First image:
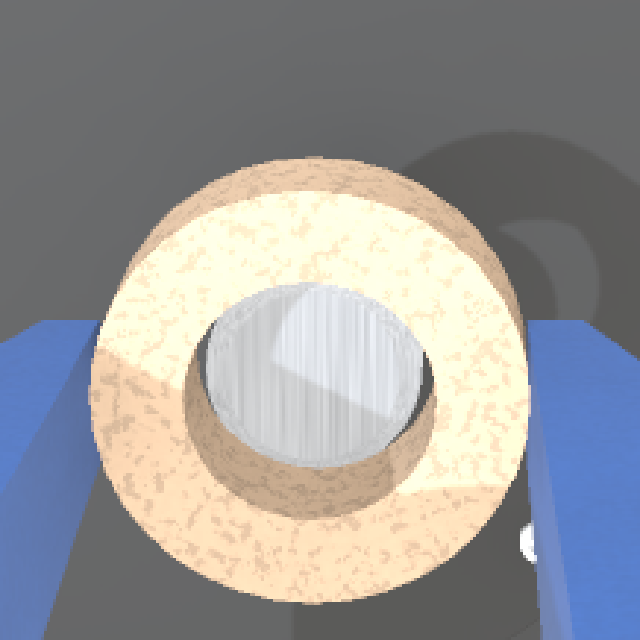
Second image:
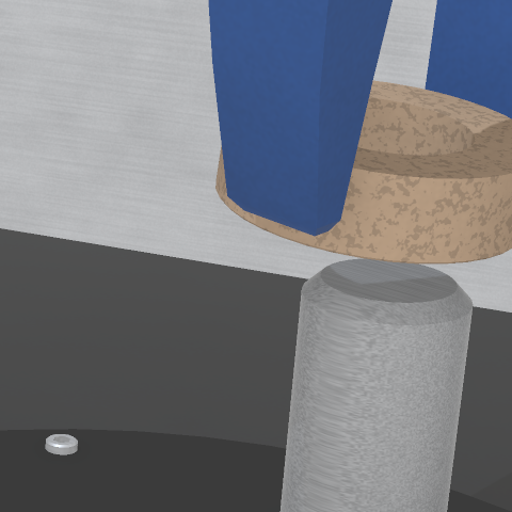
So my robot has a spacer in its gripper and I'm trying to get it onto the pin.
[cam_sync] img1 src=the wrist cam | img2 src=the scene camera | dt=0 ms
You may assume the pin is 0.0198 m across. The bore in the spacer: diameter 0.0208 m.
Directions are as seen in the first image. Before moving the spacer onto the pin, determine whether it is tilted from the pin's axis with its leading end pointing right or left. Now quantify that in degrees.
Left, 1°
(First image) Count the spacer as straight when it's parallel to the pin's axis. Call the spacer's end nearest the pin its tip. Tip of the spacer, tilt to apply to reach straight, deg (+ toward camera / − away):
-4°
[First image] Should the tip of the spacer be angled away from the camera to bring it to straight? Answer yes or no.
yes
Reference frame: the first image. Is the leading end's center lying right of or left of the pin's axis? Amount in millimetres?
0.0 mm
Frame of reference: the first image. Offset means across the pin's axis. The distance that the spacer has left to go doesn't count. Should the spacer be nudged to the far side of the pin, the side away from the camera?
Yes
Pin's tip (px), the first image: (312, 376)
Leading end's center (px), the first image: (317, 356)
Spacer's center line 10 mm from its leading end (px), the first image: (310, 402)
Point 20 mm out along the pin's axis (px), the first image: (295, 452)
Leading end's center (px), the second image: (368, 207)
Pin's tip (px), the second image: (388, 280)
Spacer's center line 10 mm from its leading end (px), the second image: (383, 125)
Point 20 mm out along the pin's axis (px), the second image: (407, 112)
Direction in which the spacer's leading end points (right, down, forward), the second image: [-0.10, 0.90, 0.42]
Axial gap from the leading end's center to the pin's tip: 7.7 mm
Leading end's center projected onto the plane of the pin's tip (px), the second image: (362, 269)
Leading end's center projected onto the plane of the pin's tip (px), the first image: (322, 331)
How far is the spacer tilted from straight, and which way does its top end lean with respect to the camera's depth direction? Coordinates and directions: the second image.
2 degrees, top end toward the camera
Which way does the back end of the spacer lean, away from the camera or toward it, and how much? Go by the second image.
Toward the camera, 2 degrees.
